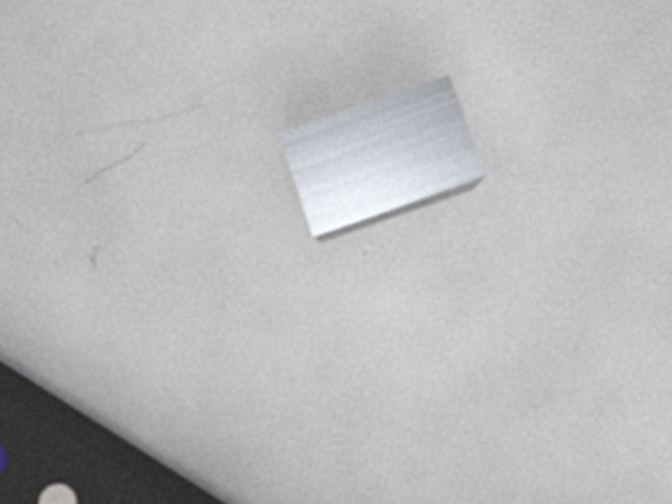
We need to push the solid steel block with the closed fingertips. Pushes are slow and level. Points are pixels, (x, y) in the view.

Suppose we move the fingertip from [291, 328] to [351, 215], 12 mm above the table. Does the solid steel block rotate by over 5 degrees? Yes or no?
Yes
